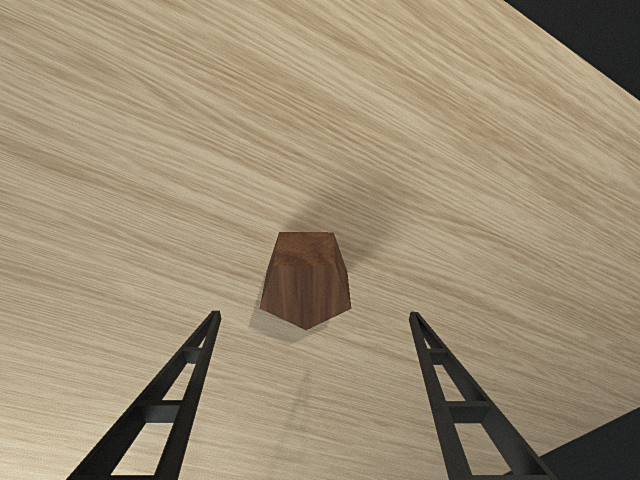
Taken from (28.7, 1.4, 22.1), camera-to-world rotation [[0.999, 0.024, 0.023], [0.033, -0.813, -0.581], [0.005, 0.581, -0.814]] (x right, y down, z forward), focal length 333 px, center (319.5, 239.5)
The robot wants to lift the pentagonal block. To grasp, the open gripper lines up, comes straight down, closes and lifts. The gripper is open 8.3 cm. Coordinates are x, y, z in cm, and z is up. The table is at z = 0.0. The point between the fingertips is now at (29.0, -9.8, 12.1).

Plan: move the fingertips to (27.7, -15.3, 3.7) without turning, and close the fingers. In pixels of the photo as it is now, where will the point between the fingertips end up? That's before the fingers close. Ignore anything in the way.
(297, 279)

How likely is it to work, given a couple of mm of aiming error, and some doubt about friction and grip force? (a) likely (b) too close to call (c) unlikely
a

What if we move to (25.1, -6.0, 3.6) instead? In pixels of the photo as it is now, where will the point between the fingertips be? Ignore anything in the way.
(251, 157)

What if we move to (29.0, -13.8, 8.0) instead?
(314, 308)

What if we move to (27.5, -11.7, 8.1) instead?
(289, 283)

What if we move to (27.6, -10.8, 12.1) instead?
(286, 329)
